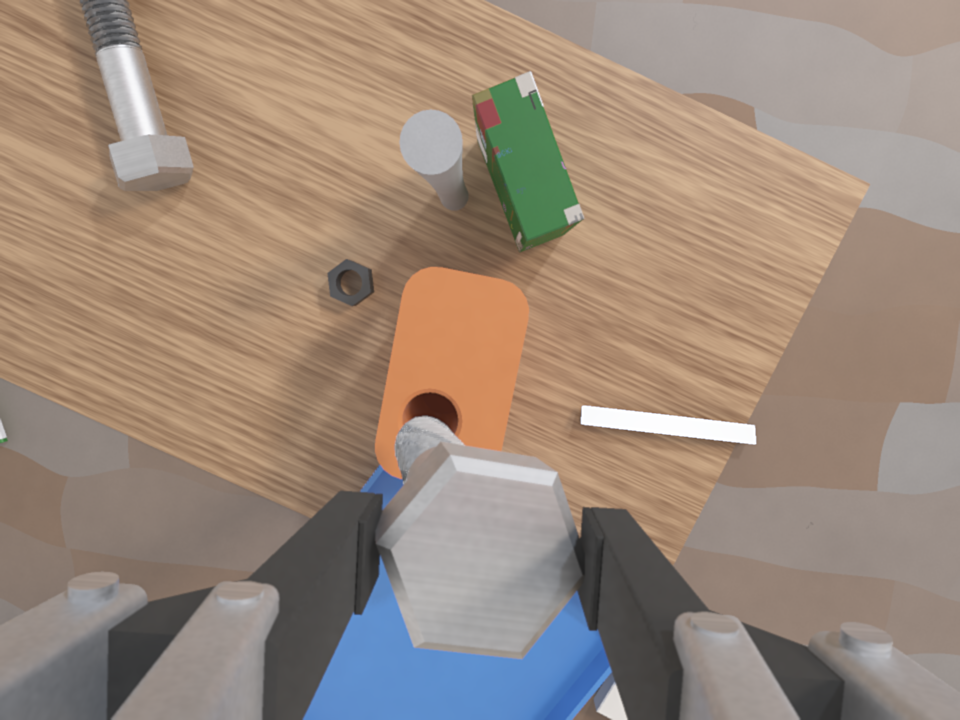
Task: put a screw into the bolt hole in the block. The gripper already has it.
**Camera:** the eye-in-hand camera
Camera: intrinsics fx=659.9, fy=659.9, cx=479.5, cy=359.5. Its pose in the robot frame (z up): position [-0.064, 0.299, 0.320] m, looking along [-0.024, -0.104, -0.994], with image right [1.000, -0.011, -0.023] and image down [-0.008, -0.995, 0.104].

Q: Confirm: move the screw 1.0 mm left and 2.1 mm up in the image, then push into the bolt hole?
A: No. Tilt the screw's back end 11° left and 4° down in the image, pivoting on its tip. Then make that move, and guide it straight in.

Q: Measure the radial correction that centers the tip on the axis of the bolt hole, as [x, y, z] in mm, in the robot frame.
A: [-1.0, 2.1, 0.0]

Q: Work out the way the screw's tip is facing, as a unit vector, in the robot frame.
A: [-0.20, -0.07, -0.98]

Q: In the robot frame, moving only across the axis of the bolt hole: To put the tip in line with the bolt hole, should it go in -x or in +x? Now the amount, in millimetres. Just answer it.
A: -x, 1.0 mm

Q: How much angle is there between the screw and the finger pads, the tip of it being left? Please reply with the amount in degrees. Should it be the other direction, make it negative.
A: 11

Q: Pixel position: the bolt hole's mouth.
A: (429, 420)

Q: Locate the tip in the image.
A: (423, 445)

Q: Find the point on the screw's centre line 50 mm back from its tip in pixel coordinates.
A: (440, 475)

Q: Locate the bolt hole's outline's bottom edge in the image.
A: (430, 448)

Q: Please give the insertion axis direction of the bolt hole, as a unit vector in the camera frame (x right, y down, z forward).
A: [0.02, -0.10, 0.99]

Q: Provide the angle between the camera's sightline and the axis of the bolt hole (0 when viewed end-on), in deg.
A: 13°

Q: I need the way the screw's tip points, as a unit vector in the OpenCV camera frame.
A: [-0.17, -0.03, 0.98]

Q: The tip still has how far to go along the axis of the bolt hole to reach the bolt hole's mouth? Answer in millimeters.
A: Hard to tell when looking along the axis: roughly 12 to 38 mm. A look from the side would help.

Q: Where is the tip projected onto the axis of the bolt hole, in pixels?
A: (420, 438)

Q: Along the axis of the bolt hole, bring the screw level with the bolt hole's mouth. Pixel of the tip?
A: (432, 426)

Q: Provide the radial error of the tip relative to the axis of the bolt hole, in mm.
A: 2.3 mm
